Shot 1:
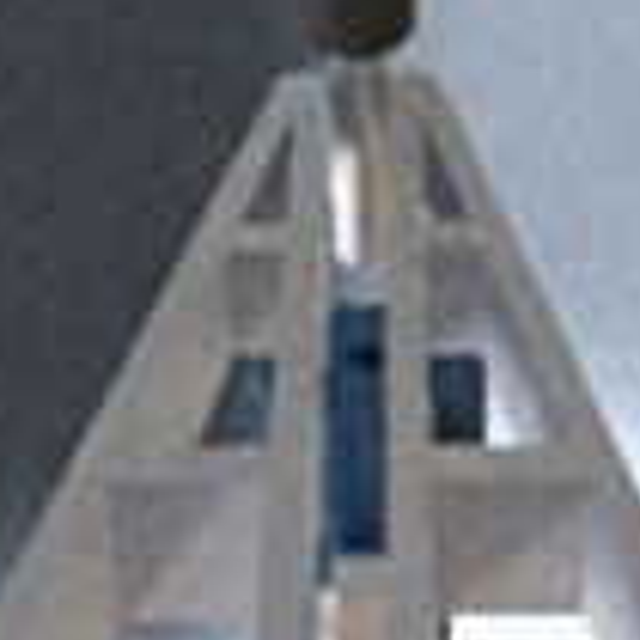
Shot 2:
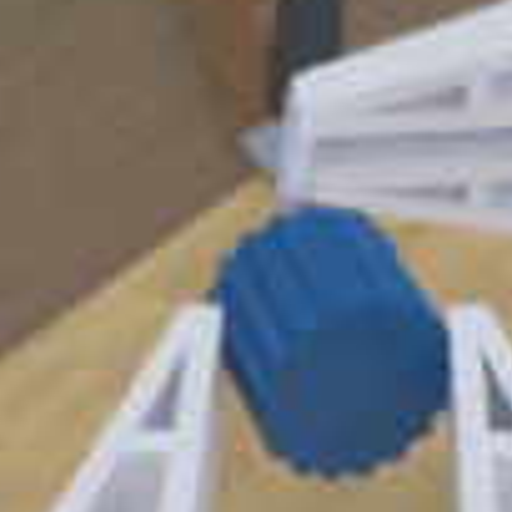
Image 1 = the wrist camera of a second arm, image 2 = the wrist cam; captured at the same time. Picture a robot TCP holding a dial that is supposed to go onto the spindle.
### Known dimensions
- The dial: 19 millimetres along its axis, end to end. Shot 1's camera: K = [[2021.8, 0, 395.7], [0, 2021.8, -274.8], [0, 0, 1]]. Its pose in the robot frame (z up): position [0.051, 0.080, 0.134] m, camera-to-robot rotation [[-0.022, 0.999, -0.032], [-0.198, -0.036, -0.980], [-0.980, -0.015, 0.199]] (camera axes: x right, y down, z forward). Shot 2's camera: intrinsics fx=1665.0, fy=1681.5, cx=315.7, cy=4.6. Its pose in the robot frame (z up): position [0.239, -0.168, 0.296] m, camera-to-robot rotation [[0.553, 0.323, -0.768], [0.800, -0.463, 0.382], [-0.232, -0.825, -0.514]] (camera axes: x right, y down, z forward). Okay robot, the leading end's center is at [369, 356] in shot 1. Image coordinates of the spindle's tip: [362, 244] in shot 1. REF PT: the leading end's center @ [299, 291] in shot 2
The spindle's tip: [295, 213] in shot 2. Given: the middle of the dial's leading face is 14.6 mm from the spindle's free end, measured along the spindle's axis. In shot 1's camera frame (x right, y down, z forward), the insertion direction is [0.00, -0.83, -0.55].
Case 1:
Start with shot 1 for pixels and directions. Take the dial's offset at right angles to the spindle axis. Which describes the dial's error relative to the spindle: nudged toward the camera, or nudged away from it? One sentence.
It's nudged toward the camera.

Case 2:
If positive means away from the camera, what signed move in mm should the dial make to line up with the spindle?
+1.1 mm

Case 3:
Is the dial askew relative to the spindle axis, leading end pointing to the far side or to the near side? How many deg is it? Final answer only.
far side, 22°
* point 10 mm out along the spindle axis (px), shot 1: [364, 316]
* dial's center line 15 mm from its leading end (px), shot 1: [372, 496]
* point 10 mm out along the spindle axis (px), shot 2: [291, 263]
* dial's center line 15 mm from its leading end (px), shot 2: [348, 372]
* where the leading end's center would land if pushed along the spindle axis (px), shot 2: [304, 216]
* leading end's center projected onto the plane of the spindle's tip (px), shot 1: [368, 253]
